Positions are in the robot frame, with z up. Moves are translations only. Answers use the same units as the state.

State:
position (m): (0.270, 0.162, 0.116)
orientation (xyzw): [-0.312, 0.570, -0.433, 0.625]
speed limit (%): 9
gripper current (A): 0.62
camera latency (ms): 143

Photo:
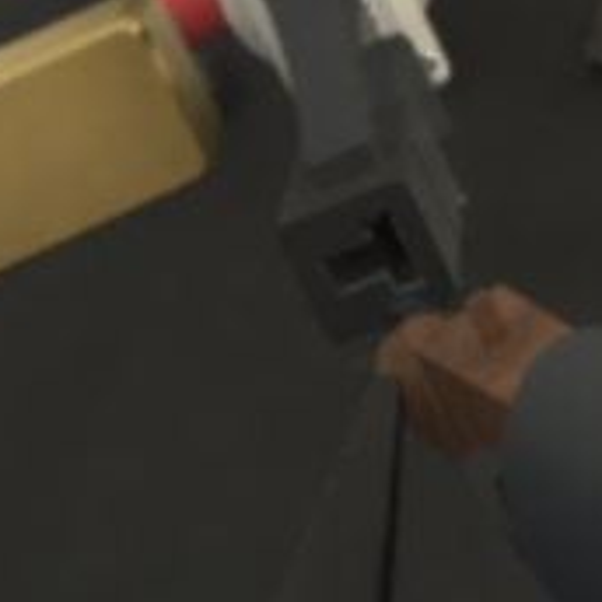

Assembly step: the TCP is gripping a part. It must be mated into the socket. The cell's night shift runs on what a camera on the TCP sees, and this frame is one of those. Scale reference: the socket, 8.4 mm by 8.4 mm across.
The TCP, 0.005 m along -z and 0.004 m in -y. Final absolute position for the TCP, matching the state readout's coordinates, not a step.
(0.270, 0.158, 0.111)
